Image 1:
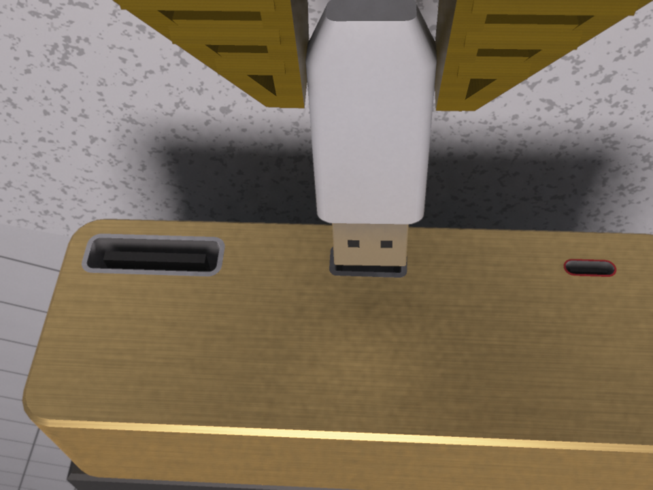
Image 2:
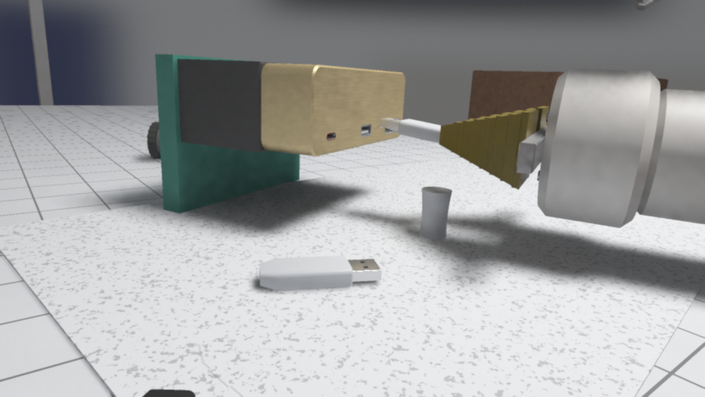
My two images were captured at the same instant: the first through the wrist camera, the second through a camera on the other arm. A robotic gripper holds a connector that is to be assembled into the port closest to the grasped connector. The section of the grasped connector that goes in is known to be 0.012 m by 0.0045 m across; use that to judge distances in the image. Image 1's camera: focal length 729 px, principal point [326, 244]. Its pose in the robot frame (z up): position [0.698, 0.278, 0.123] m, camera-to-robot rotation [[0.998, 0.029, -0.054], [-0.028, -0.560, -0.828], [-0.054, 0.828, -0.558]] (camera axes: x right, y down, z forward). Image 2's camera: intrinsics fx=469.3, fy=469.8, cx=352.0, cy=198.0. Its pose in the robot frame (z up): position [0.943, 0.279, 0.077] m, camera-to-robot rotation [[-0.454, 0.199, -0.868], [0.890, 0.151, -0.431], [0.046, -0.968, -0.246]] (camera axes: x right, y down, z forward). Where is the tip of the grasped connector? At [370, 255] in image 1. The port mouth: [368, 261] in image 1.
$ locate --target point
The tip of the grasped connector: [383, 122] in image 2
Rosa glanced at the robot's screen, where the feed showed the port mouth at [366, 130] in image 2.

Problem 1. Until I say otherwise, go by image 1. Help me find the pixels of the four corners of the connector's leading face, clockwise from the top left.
[335, 245], [405, 246], [406, 267], [334, 265]

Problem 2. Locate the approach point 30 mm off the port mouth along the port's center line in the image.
[372, 153]

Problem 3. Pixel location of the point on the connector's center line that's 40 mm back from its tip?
[371, 54]

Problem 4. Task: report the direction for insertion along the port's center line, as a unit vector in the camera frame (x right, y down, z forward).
[0.03, 0.56, 0.83]

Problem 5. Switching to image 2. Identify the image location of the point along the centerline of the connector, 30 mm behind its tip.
[434, 133]

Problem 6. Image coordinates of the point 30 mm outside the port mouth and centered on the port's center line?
[415, 135]

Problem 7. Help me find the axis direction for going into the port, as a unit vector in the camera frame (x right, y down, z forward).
[-0.89, -0.15, 0.43]

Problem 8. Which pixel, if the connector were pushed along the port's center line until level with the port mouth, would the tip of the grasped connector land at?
[366, 120]

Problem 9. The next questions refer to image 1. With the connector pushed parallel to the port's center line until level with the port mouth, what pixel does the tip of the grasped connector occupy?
[369, 287]

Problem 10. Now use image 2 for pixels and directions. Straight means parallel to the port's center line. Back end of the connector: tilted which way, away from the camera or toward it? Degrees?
Away from the camera, 2°

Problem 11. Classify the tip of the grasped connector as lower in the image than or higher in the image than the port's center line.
Higher

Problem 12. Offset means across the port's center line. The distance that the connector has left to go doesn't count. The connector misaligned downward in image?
No

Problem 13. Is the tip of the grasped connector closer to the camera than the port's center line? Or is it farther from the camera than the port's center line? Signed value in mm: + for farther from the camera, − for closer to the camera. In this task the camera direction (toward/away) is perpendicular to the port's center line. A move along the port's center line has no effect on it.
-0.8

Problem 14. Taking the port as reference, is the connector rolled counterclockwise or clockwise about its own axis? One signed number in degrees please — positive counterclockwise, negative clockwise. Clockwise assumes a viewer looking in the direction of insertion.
0

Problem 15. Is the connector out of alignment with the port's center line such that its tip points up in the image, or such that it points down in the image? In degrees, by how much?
Up, 6°

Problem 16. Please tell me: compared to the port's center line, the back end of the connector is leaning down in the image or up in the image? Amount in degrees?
Down, 6°

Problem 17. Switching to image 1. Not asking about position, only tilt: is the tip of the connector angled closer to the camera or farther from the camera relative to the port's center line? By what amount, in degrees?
Closer, 7°
